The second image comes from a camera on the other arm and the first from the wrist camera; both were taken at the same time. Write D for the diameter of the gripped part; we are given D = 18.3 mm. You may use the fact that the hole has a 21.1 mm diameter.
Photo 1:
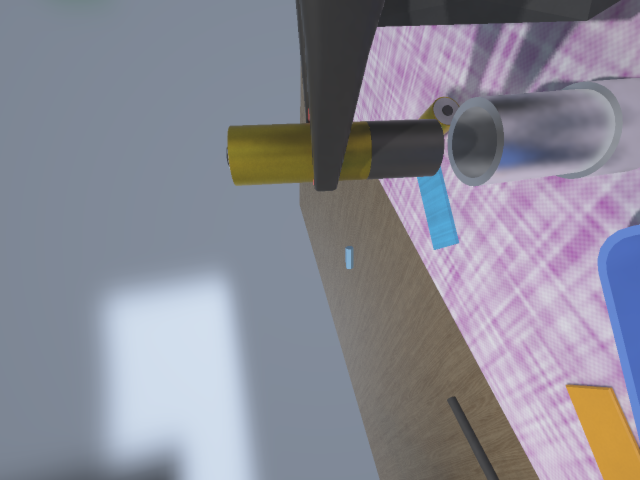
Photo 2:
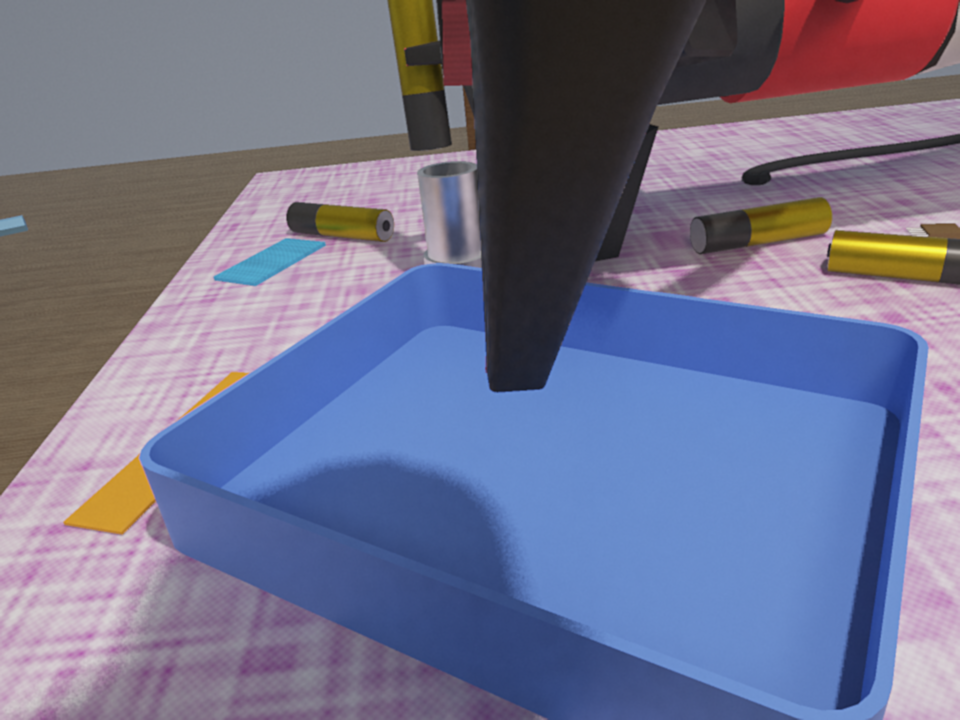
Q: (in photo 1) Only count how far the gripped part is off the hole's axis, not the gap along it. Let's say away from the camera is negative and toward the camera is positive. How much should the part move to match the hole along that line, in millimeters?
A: +9.5 mm
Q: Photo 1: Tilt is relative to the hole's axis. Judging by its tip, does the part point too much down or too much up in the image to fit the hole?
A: down
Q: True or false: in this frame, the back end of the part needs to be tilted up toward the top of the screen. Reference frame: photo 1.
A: False
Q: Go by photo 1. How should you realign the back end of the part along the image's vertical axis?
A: Tilt it down
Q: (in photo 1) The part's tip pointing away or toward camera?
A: toward
